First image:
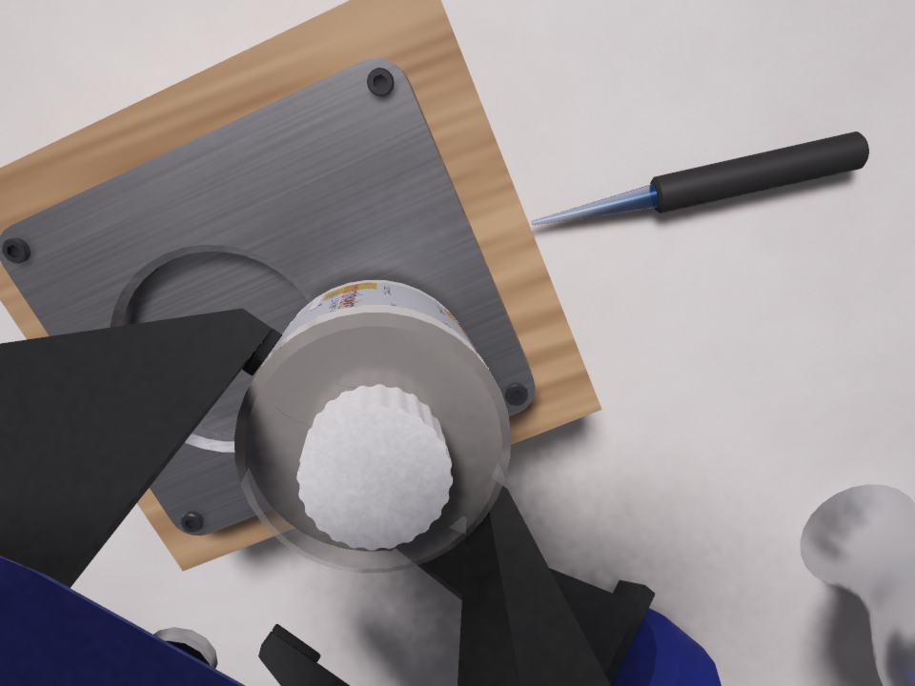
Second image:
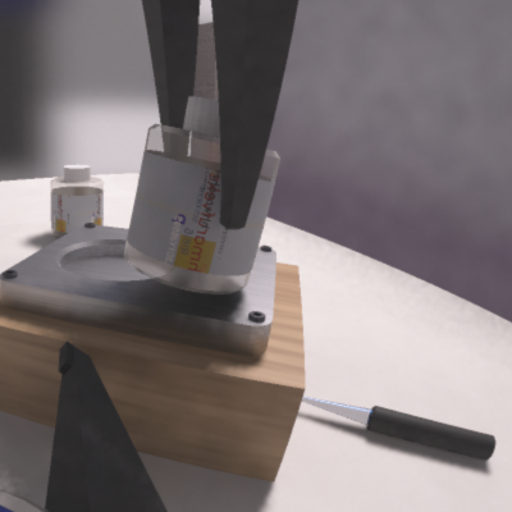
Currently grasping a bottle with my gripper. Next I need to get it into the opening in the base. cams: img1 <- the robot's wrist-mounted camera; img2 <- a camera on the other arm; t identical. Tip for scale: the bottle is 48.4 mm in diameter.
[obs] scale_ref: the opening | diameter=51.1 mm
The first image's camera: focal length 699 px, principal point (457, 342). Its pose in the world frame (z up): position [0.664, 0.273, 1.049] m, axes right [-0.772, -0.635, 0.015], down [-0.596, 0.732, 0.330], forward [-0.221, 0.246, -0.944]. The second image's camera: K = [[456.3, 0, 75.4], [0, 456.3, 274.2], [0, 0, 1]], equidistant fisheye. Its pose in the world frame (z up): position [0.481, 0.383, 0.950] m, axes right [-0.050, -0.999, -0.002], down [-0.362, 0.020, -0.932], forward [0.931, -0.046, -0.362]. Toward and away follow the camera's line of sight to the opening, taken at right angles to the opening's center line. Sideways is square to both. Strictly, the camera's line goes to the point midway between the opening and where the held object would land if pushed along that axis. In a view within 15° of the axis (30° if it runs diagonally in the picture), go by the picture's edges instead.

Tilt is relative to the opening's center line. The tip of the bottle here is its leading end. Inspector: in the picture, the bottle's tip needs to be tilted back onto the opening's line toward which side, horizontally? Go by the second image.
Right
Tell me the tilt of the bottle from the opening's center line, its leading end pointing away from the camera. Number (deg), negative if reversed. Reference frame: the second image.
-2.3
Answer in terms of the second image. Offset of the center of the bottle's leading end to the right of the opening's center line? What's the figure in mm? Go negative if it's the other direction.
27.9
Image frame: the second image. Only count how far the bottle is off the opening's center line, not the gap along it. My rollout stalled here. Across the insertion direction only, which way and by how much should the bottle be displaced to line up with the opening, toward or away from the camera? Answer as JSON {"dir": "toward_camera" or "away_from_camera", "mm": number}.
{"dir": "away_from_camera", "mm": 27.1}
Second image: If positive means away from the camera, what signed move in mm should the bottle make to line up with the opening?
+27.1 mm
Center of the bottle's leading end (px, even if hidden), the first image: (375, 377)
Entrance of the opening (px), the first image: (221, 353)
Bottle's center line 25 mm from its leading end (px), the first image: (375, 407)
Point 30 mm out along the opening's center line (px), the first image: (178, 403)
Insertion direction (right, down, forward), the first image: [-0.02, -0.33, 0.94]
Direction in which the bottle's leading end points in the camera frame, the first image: [-0.11, -0.20, 0.97]
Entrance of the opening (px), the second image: (117, 257)
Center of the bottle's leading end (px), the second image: (185, 270)
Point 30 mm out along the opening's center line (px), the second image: (119, 190)
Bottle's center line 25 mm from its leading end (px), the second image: (200, 206)
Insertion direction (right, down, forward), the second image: [0.00, 0.93, 0.36]
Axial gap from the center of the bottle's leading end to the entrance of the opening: 5.8 mm
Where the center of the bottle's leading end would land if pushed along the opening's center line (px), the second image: (184, 284)
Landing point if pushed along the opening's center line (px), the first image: (378, 368)
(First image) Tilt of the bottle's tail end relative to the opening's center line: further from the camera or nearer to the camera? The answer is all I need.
Nearer
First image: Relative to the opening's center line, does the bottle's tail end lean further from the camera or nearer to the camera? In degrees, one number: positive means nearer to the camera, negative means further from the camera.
9.2
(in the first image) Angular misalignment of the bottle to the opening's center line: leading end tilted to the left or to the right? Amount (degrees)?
1.1° left
